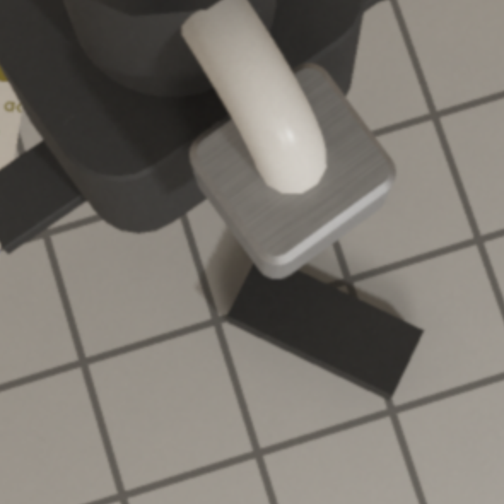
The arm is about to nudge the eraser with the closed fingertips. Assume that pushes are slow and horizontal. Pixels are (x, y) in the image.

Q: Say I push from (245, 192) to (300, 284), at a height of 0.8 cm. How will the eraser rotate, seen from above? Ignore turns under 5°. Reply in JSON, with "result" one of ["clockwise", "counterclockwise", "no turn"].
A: {"result": "counterclockwise"}
